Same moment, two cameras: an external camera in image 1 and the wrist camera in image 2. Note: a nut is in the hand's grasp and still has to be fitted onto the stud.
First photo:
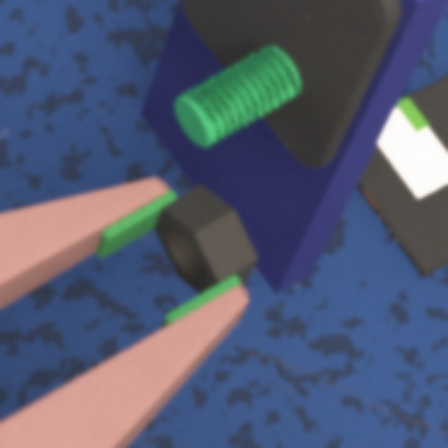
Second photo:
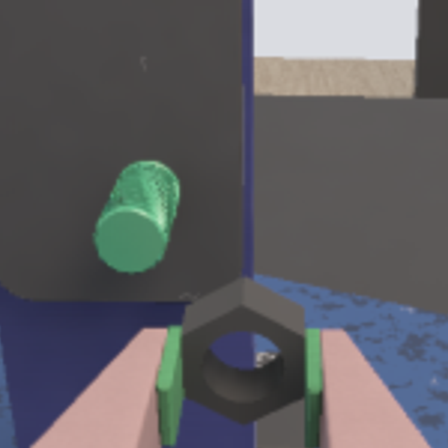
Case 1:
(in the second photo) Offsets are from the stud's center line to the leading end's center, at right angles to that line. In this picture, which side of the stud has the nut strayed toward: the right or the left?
It has strayed toward the right.
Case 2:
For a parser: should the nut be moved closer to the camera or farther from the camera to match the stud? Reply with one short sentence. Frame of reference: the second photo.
It should be moved closer to the camera.
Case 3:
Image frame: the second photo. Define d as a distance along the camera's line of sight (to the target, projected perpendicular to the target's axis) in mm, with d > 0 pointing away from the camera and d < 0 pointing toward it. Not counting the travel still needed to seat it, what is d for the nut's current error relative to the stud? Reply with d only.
9.5
